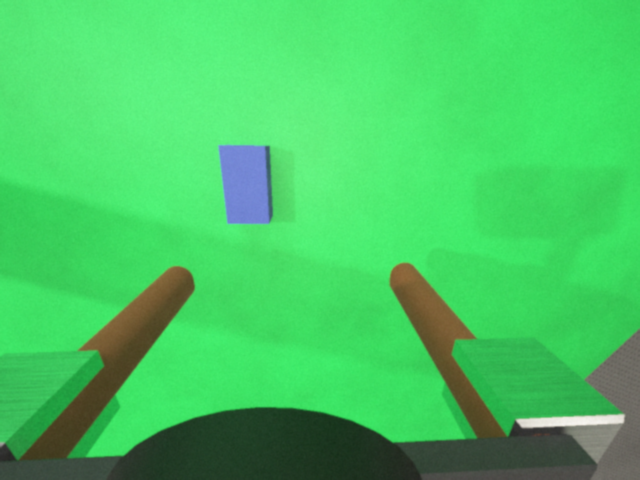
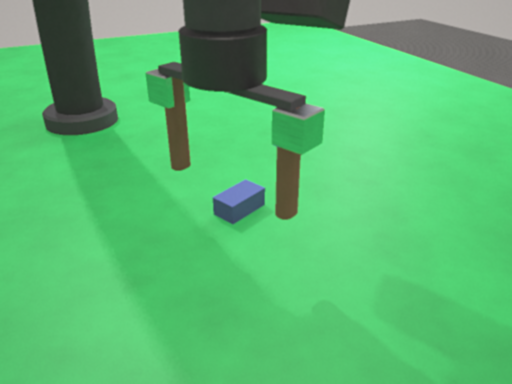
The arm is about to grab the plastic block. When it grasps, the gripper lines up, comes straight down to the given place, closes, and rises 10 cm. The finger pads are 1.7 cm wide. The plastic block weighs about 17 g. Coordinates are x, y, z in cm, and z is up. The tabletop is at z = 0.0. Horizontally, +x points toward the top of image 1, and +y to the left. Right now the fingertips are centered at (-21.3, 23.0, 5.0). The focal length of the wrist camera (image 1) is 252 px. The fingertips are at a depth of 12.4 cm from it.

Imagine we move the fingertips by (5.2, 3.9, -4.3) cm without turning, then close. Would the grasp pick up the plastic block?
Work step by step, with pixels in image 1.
Open fingertips: (139, 162) and (309, 163)
Their height above the table: 0.7 cm
Way in: clear.
The fingers overlap it by 1.1 cm from their tips.
Width at the pads: 2.5 cm
Once gripped, the pads press on it about 10° from head-on.
Weight: about 17 g
Center of mass: (248, 184), 1.2 cm horizontally from the middle of where it's gripped
The pads can hold that.
Answer: Yes.

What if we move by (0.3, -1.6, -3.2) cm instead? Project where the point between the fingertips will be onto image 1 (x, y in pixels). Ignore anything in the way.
(322, 248)

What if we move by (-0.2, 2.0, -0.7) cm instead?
(255, 276)

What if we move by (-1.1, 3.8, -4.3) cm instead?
(239, 262)
